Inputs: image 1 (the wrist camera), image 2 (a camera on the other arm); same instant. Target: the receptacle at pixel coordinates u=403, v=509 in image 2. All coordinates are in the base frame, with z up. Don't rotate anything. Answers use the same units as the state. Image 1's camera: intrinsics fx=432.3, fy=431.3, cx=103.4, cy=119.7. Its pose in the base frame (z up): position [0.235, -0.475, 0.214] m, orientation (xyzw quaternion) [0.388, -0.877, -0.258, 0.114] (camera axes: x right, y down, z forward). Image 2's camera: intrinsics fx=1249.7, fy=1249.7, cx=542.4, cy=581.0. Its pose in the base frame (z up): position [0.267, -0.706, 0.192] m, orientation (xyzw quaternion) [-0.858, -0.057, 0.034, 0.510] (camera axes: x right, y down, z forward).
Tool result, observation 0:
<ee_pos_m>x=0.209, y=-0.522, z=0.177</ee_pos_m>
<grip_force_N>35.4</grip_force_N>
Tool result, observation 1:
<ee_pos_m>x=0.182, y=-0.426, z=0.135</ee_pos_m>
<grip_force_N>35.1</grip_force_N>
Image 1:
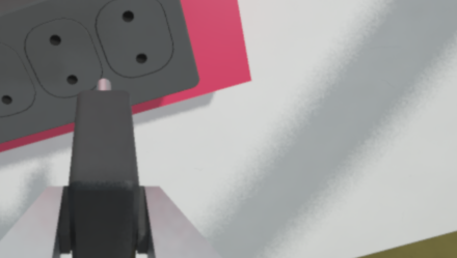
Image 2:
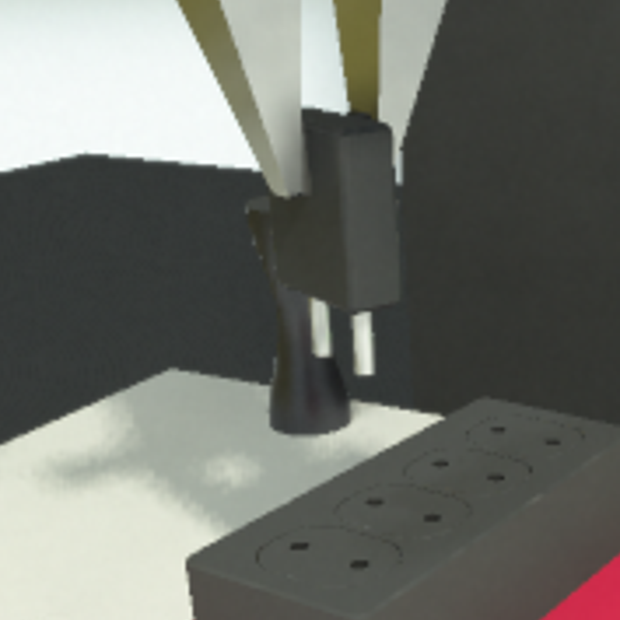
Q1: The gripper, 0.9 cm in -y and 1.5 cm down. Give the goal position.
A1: x=0.182, y=-0.435, z=0.120
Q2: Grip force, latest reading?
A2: 35.1 N
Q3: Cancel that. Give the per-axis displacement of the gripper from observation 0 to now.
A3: x=-0.027, y=0.096, z=-0.042
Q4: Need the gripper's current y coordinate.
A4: -0.426 m
